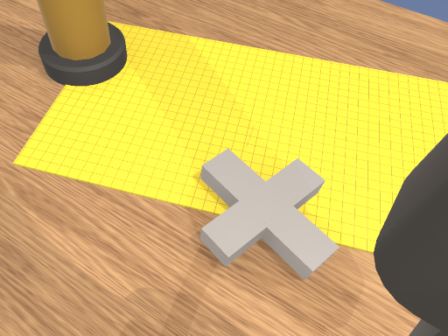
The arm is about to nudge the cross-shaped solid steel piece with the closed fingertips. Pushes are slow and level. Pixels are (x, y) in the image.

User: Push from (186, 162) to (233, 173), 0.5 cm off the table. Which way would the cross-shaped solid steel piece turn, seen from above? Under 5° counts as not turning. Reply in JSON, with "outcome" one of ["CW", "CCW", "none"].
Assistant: {"outcome": "CW"}
